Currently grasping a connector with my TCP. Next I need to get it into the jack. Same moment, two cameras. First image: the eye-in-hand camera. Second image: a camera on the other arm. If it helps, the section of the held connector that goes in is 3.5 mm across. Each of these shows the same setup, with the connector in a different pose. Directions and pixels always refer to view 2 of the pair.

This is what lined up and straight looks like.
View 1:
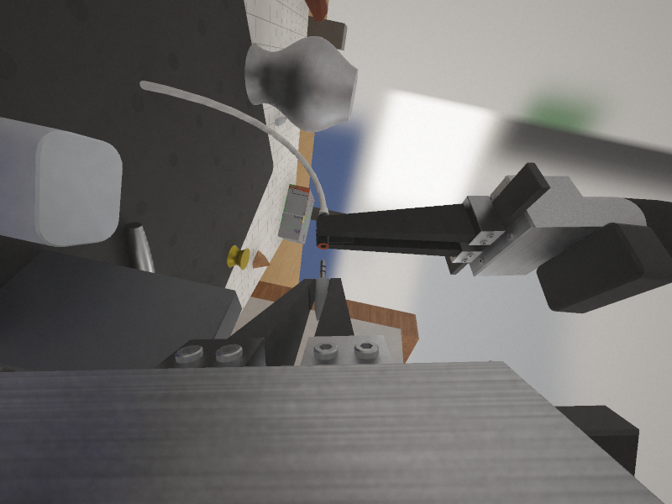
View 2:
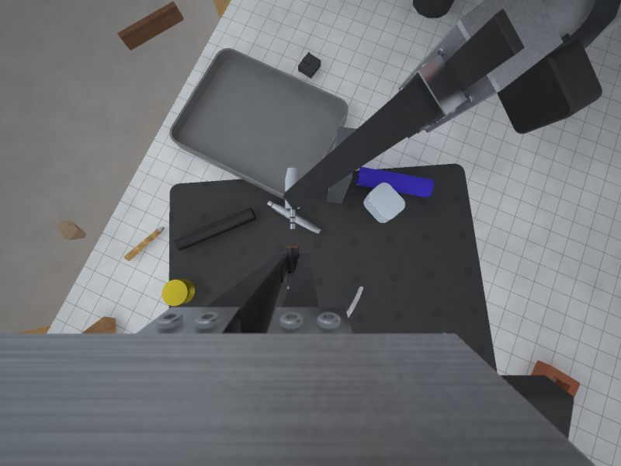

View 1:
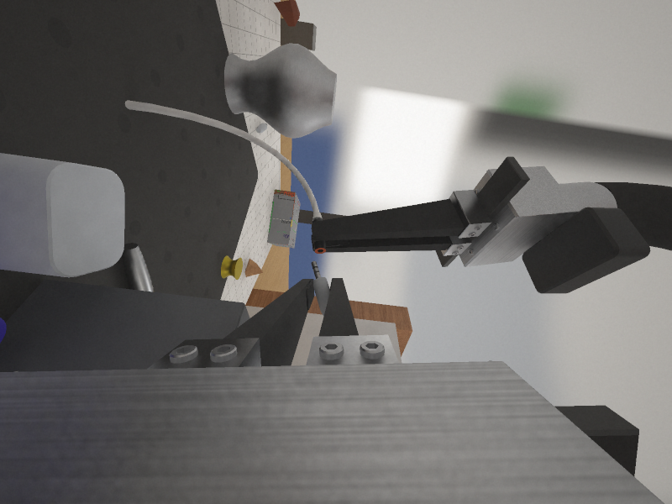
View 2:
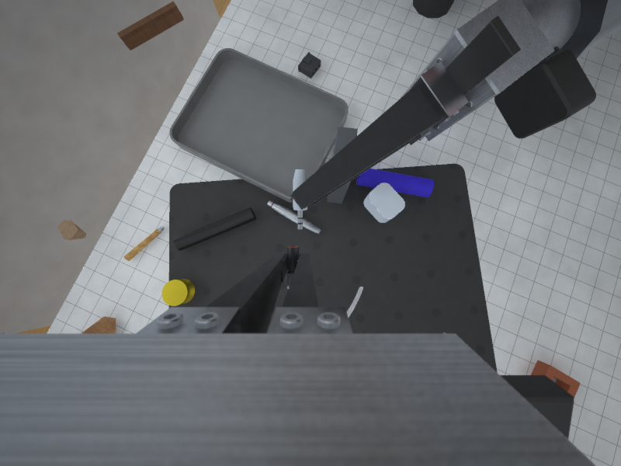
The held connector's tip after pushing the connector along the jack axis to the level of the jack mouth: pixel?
(300,245)

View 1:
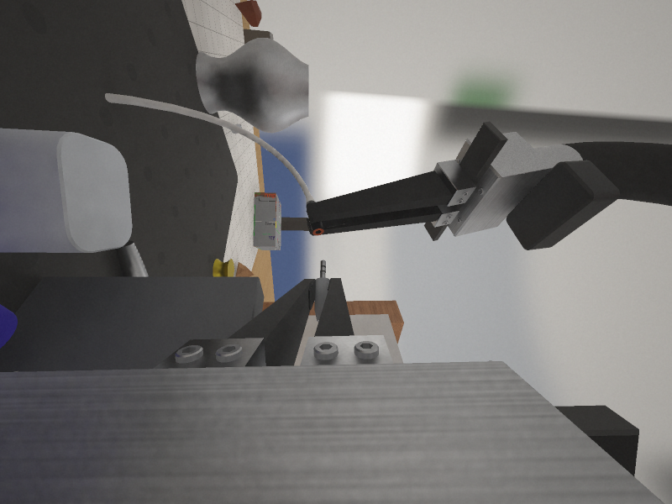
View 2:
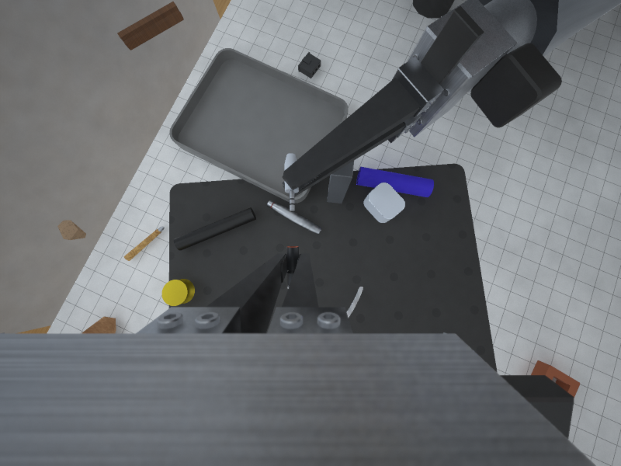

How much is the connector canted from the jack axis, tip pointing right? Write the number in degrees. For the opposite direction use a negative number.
+1

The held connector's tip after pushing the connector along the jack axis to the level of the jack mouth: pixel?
(292,246)

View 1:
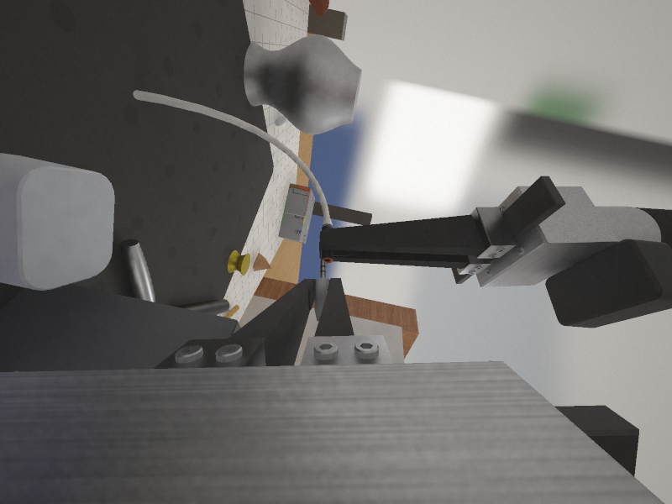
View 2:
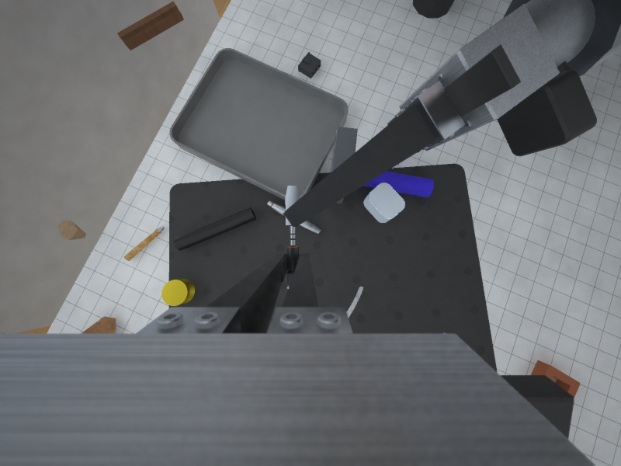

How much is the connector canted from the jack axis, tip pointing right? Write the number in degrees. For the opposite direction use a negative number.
0

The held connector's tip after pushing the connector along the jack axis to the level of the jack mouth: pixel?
(292,246)
